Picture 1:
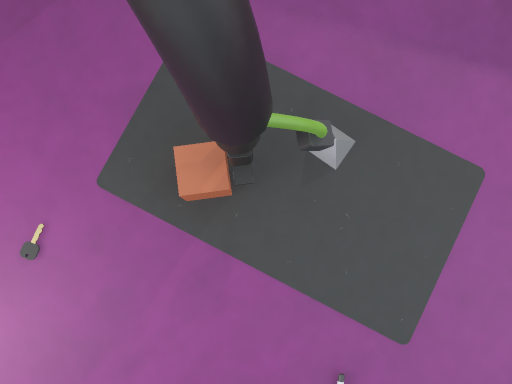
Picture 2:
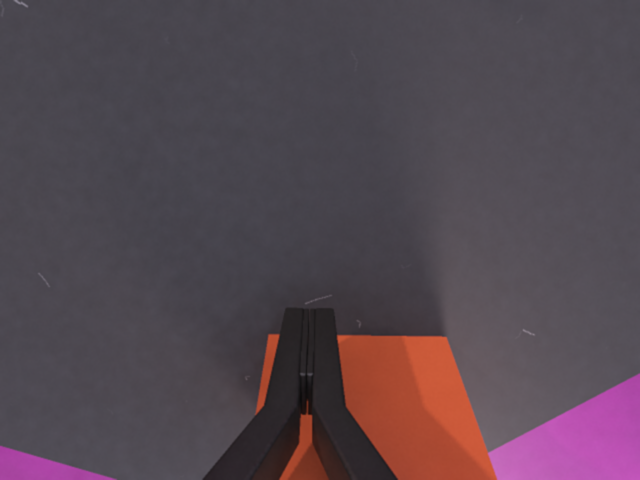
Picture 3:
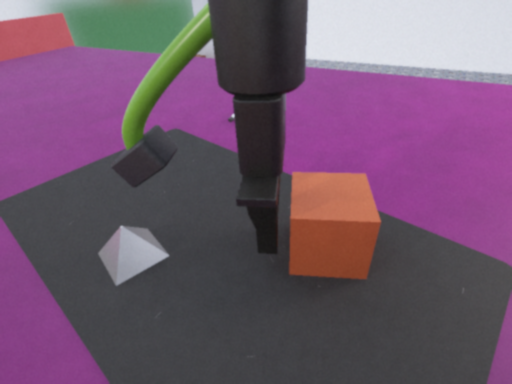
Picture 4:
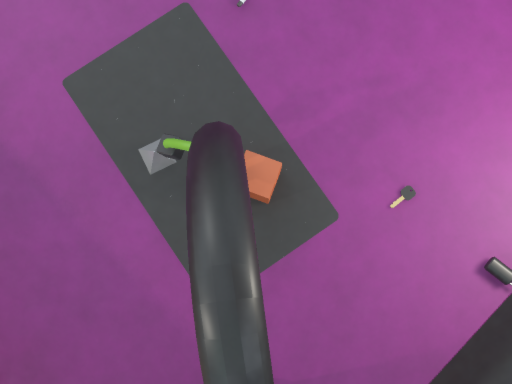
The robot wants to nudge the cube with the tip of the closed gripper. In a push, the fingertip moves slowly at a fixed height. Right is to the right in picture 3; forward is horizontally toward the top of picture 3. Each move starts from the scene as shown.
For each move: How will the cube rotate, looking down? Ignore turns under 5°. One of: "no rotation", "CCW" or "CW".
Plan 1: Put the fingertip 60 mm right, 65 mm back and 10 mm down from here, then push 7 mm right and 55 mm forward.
CCW
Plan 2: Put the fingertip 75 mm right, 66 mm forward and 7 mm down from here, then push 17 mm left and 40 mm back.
no rotation
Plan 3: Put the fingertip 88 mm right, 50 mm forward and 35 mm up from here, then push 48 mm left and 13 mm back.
CCW
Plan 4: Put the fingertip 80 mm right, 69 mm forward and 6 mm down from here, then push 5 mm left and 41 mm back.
CW
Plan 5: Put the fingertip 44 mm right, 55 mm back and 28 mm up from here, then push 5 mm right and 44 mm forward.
no rotation
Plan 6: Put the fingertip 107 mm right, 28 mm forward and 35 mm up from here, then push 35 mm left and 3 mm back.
CCW
